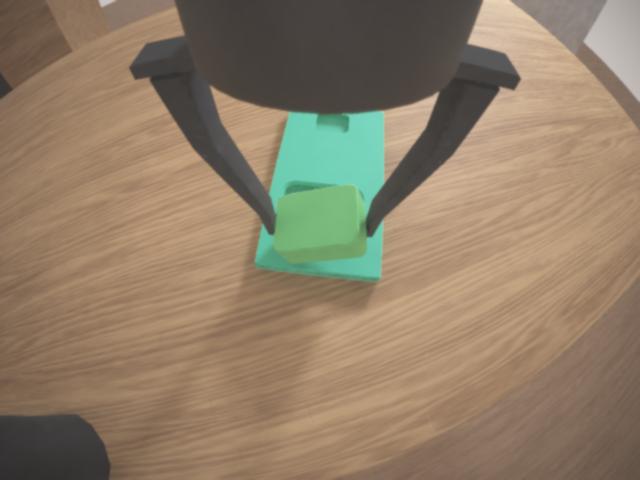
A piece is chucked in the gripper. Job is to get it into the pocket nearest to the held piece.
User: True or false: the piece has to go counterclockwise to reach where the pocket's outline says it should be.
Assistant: False.

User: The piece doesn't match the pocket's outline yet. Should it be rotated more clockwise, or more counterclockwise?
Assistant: It should be rotated more clockwise.

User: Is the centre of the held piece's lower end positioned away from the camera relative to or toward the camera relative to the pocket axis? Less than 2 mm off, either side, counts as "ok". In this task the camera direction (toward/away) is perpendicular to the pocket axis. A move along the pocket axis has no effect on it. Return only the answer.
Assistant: toward

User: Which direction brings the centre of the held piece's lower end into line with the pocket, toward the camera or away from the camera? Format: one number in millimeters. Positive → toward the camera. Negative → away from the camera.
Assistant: -23

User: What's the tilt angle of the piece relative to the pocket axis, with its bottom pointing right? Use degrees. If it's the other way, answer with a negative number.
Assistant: 20

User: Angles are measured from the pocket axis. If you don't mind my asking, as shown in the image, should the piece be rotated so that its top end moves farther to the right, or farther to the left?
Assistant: Its top end should move 20° farther to the right.

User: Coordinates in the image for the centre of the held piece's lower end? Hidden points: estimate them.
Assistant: (326, 232)

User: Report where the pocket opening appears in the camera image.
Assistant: (320, 211)

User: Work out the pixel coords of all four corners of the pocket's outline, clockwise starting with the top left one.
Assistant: (285, 181), (362, 190), (358, 245), (275, 235)

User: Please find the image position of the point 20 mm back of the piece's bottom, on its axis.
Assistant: (315, 218)

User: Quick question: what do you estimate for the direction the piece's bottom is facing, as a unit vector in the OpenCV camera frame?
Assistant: [0.32, 0.39, 0.86]

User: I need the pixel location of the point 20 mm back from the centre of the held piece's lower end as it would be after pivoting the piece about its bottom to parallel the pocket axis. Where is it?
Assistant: (327, 218)
